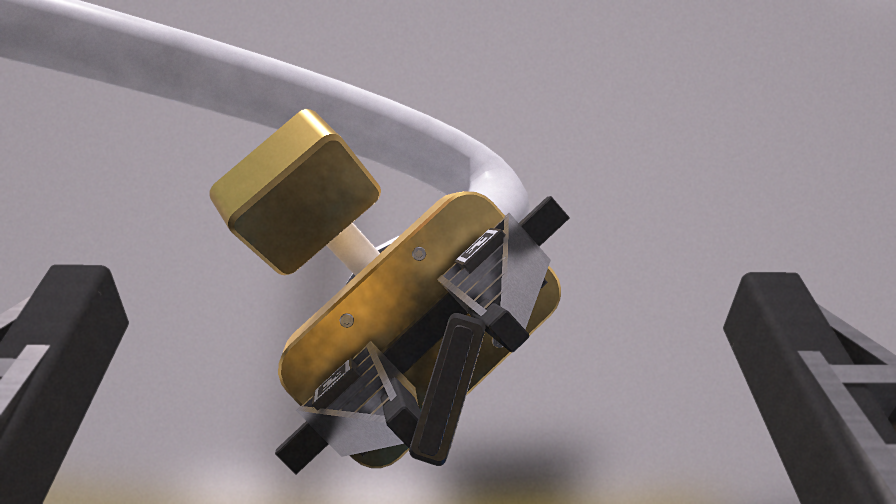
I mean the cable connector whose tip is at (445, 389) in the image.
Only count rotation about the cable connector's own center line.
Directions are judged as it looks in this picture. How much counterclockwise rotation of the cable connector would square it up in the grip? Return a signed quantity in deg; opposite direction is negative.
-30
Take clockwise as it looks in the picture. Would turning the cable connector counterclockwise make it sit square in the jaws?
No
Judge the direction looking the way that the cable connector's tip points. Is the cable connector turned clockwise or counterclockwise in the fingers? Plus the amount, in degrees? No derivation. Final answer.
Clockwise, 30°
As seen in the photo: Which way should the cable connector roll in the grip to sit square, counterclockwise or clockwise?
Clockwise
